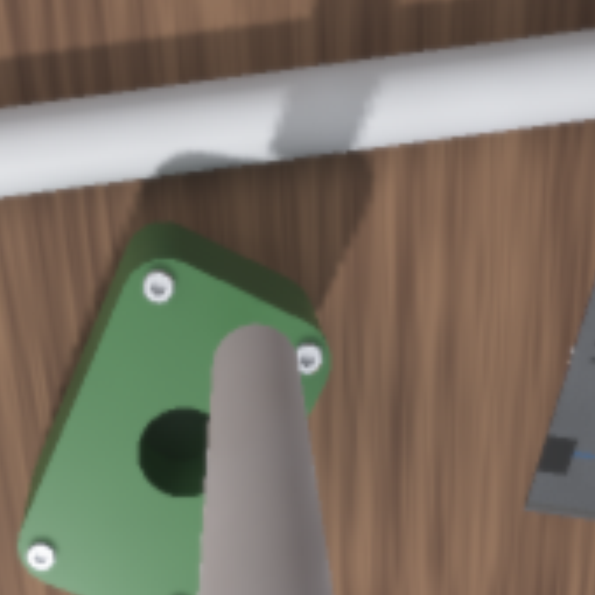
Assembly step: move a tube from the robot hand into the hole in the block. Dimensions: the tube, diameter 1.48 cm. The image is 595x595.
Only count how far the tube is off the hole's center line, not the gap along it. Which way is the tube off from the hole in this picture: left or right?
right
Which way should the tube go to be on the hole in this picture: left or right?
left
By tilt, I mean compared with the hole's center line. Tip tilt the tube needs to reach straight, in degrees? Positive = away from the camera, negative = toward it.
-2°
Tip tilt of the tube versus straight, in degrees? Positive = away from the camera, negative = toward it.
+2°
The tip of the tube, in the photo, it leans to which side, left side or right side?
right
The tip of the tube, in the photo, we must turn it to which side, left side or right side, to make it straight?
left
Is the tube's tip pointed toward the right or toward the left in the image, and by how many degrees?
Toward the right, 3°
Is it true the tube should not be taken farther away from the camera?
No
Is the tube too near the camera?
Yes
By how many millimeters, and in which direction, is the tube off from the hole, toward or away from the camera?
20 mm toward the camera
